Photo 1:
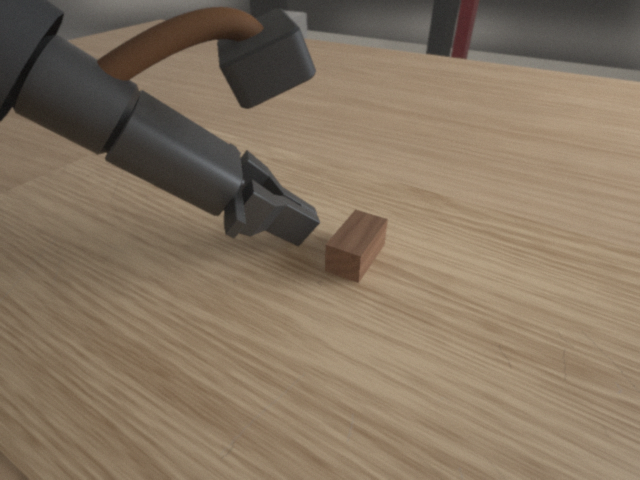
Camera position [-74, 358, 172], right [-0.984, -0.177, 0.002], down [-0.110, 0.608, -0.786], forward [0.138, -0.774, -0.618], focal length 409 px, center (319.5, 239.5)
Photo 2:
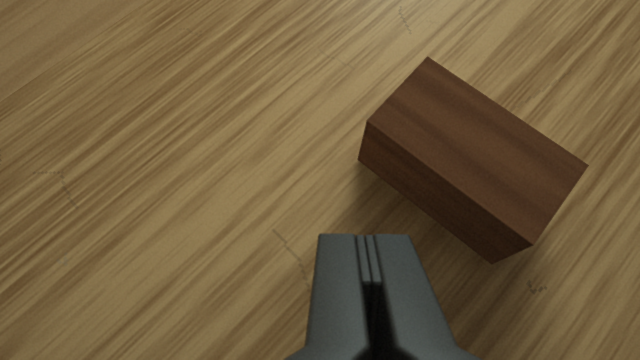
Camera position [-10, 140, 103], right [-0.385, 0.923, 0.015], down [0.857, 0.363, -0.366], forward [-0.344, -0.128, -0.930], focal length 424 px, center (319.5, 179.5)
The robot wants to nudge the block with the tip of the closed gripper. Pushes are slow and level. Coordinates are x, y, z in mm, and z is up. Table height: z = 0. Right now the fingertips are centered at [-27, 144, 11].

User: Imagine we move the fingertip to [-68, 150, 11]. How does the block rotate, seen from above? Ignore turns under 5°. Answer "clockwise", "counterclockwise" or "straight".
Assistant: clockwise

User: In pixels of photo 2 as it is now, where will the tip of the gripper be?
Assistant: [441, 129]

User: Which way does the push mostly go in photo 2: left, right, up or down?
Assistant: up

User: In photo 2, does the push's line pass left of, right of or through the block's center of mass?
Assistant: Left of it

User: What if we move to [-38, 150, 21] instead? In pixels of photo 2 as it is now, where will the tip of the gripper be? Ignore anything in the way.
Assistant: [414, 231]

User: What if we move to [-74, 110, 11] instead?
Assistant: [302, 59]
